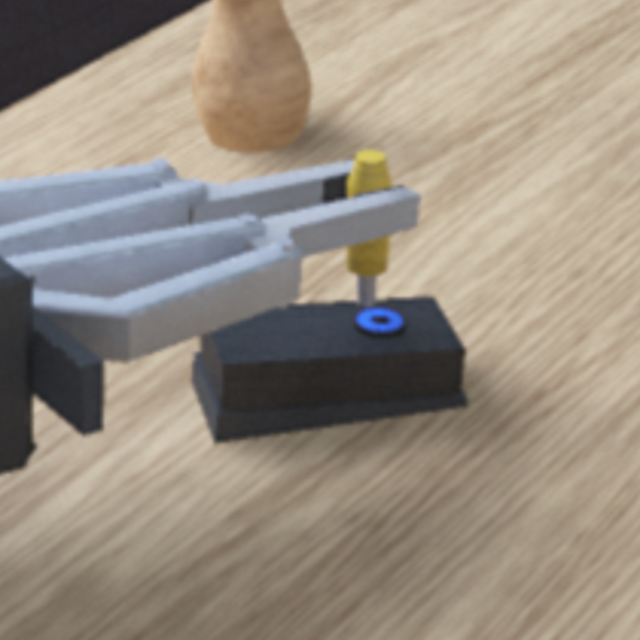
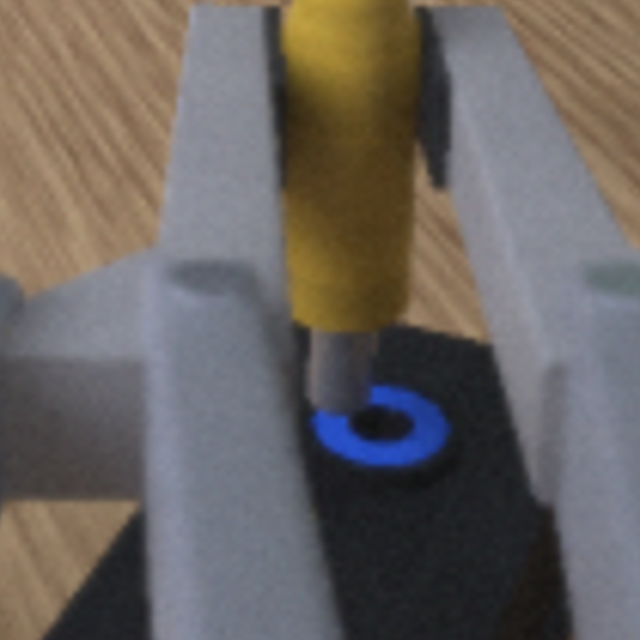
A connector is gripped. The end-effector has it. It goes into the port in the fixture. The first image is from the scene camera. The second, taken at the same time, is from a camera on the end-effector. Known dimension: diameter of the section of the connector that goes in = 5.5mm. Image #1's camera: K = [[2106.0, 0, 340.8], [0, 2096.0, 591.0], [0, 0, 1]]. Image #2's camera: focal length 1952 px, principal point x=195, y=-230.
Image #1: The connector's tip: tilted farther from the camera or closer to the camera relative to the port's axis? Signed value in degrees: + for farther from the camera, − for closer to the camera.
1

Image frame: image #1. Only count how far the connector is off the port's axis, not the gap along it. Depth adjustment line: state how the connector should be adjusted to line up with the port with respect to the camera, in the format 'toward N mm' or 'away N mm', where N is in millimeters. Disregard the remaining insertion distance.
toward 1.7 mm

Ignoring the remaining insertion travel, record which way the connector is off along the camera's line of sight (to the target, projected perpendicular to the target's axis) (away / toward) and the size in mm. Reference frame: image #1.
Away, 1.7 mm

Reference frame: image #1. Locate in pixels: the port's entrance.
x=380, y=319

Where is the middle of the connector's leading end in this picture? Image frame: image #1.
x=366, y=303

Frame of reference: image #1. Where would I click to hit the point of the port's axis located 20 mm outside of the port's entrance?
x=385, y=252

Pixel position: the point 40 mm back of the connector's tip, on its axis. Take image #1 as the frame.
x=370, y=165

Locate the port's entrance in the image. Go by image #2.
x=380, y=425

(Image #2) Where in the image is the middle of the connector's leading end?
x=339, y=402

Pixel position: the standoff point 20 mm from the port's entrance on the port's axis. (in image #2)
x=388, y=224

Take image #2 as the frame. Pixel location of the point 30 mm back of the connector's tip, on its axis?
x=349, y=96

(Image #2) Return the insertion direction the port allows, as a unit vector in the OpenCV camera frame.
[-0.01, 0.96, 0.27]

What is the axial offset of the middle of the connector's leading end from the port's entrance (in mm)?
3.6 mm

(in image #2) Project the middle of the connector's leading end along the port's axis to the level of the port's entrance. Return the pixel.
x=338, y=438

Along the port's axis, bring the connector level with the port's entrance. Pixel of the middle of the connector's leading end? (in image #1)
x=365, y=316
